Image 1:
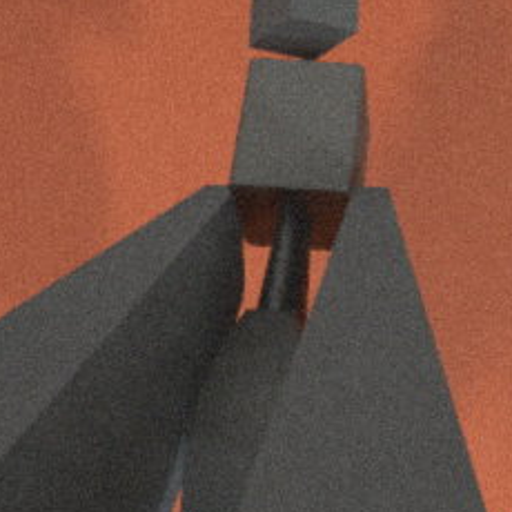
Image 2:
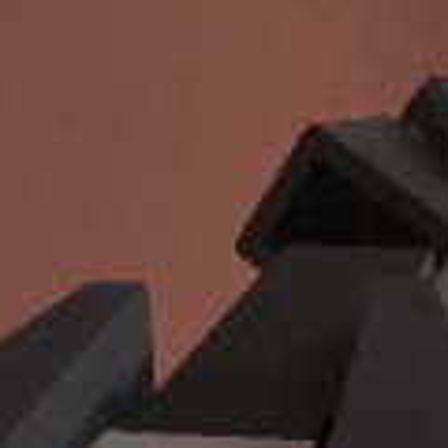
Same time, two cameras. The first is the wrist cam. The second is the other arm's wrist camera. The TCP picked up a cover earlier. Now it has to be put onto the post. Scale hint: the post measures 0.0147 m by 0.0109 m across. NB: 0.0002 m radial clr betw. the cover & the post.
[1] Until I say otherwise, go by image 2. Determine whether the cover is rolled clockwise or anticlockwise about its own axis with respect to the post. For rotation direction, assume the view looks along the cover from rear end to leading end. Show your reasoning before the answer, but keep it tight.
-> Across its leading end, its midline runs from [269, 185] to [424, 300]
Matched to the post, that would run from [254, 235] to [439, 248]
So it's rolled about 32° anticlockwise
So: Anticlockwise
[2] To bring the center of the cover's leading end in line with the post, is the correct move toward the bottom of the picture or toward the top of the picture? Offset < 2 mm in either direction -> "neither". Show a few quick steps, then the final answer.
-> Leading end at [345, 242], post at [361, 299]
Gap along the axis ≈ 7.3 mm
Pushed straight on, it lands at [329, 263]
Its miss has a component of 34.6 px toward the top of the picture
Scale that way ≈ 9.62 px/mm
Offset = 34.6 / 9.62 = 3.6 mm
So: Down
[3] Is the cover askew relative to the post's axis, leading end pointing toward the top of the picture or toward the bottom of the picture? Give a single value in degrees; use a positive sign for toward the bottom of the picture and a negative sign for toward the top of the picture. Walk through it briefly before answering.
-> Leading end at [345, 242]
20 mm back along its center line: [413, 222]
If it were straight, that would be at [385, 191]
The difference has a component of 28.0 px toward the bottom of the picture
At about 8.52 px/mm, that's 28.0 / 8.52 = 3.3 mm
Its rear end leans asin(3.3 / 20) = 9° that way, so its leading end points toward the top of the picture
So: -9
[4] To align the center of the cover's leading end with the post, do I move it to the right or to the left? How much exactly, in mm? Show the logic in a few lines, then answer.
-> Leading end at [345, 242], post at [361, 299]
Gap along the axis ≈ 7.3 mm
Pushed straight on, it lands at [329, 263]
Its miss has a component of 31.8 px to the left
Scale that way ≈ 9.87 px/mm
Offset = 31.8 / 9.87 = 3.2 mm
So: 3.2 mm right
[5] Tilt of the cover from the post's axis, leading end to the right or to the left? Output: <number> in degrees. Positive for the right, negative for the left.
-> -9
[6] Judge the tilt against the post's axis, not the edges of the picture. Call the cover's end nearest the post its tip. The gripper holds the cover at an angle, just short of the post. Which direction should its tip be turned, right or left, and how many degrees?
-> Right, 9 degrees
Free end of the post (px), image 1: [302, 40]
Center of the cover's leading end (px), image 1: [312, 97]
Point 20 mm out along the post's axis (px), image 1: [296, 170]
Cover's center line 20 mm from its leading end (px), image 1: [296, 216]
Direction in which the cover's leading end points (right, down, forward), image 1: [0.06, -0.88, 0.48]
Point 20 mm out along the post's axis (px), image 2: [401, 241]
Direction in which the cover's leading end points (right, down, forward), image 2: [-0.30, 0.07, -0.95]
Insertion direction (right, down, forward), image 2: [-0.14, 0.24, -0.96]
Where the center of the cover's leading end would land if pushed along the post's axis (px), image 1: [314, 51]
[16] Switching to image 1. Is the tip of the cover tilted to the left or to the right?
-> The tip is tilted to the right.
